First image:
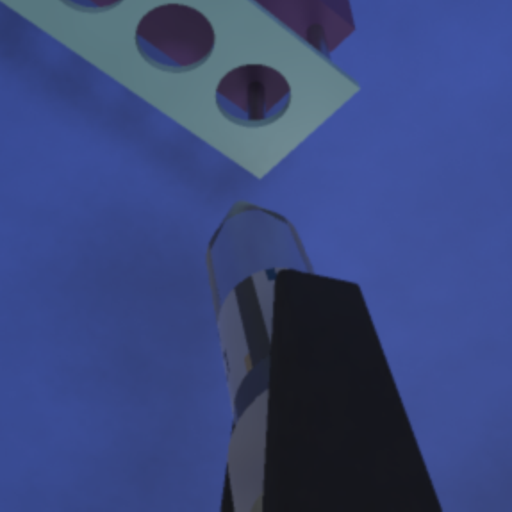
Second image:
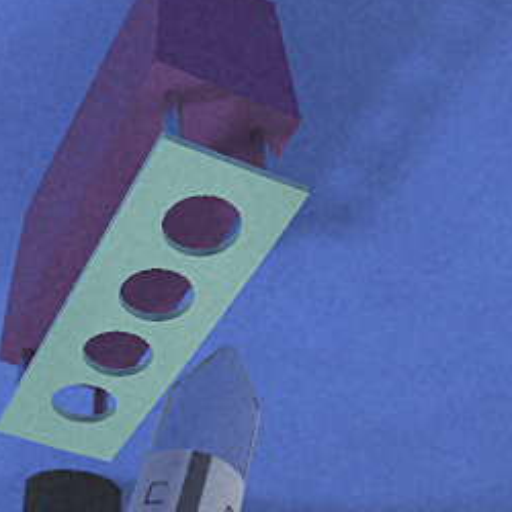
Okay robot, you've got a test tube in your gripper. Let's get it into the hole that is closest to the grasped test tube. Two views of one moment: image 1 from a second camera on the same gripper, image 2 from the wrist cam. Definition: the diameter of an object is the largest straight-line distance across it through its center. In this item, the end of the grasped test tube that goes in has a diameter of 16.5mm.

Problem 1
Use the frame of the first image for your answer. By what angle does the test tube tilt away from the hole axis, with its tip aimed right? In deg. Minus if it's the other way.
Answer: -9
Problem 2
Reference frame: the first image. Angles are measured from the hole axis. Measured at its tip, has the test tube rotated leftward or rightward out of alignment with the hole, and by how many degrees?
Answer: Leftward, 9°
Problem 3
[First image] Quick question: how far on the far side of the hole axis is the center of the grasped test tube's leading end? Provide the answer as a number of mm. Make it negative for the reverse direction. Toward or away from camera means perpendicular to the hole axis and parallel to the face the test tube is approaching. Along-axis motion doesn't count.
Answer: 1.9
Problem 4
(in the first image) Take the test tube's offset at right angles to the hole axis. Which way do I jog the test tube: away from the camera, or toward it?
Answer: toward
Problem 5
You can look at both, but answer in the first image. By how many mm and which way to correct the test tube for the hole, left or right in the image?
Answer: 3.1 mm right
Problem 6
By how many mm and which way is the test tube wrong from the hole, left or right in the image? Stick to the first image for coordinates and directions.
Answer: 3.1 mm left
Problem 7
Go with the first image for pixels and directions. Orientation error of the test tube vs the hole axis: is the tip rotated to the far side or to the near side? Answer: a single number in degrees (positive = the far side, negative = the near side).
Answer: 14
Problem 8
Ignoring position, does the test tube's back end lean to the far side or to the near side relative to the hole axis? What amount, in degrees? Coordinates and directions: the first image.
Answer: near side, 14 degrees
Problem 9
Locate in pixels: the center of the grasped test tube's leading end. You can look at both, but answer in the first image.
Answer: (240, 210)
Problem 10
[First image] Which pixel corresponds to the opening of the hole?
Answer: (253, 96)
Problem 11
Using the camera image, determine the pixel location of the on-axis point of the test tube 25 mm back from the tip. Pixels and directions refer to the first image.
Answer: (265, 290)
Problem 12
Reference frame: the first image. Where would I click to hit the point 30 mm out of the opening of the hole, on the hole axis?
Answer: (256, 183)
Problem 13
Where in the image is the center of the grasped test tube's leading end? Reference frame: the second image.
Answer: (228, 351)
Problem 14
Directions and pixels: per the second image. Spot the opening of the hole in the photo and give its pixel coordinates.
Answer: (202, 226)
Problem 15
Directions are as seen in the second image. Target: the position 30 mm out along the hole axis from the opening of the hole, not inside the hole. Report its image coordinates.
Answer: (212, 324)
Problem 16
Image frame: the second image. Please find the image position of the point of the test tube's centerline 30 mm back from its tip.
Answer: (194, 472)
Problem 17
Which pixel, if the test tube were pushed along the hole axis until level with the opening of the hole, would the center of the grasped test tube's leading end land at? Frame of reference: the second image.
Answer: (214, 234)
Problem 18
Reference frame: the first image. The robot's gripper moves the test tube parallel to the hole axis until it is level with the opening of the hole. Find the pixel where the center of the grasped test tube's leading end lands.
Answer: (240, 103)
